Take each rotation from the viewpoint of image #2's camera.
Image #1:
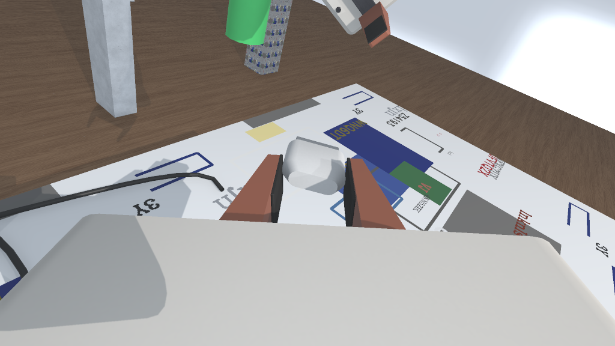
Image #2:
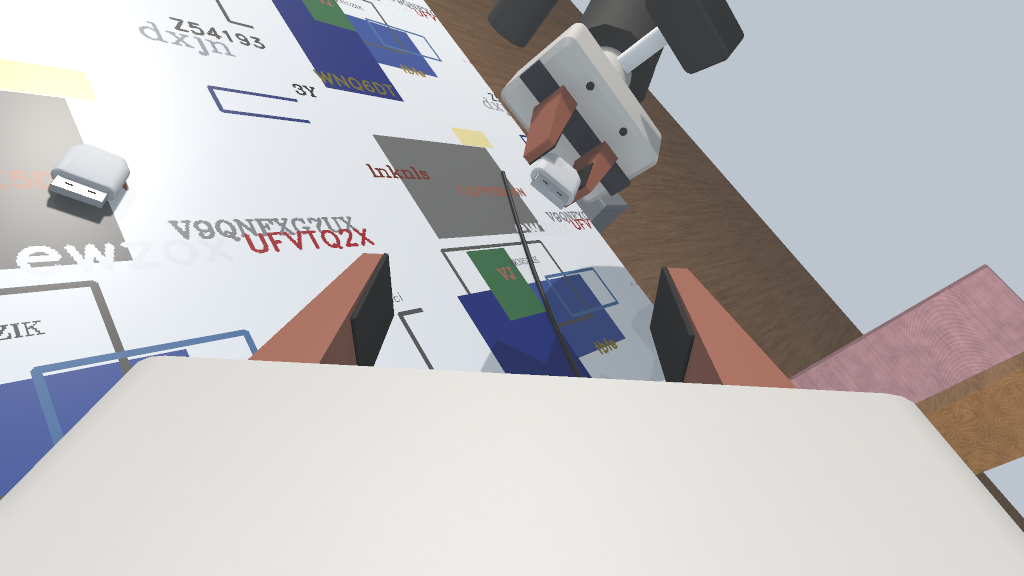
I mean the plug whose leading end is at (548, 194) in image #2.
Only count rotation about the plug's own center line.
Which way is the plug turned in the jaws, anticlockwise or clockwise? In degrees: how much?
anticlockwise, 13 degrees
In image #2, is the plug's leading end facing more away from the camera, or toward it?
toward
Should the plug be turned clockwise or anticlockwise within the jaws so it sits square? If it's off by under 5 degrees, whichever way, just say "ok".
clockwise
